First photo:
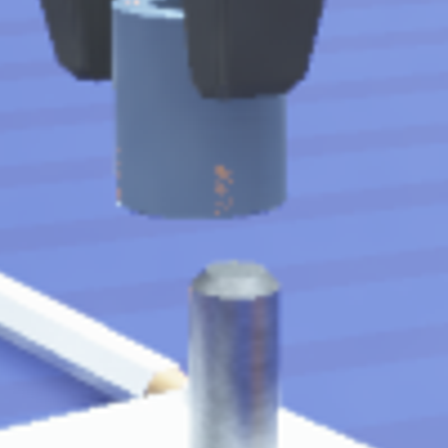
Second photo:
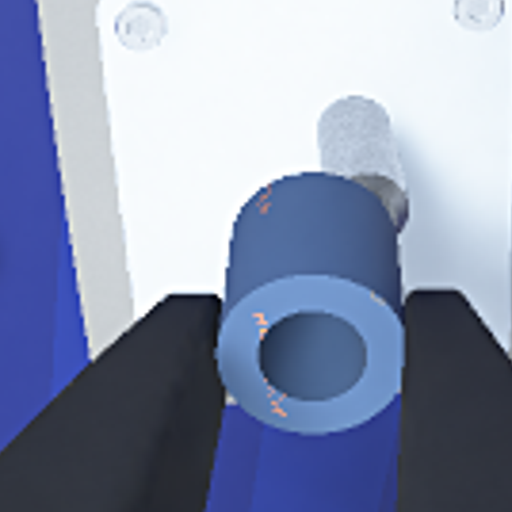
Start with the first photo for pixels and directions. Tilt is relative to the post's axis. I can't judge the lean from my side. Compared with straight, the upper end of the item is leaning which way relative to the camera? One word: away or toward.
away
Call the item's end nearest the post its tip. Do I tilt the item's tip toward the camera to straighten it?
No.
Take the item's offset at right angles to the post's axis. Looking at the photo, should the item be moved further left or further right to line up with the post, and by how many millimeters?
Further right, 4 mm
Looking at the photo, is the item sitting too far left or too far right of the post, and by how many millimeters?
Too far left, 4 mm
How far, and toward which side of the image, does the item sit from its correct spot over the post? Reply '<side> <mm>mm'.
left 4mm
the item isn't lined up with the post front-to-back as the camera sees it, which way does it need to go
forward, toward the camera
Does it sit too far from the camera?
Yes.
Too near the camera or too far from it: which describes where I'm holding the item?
Too far from it.
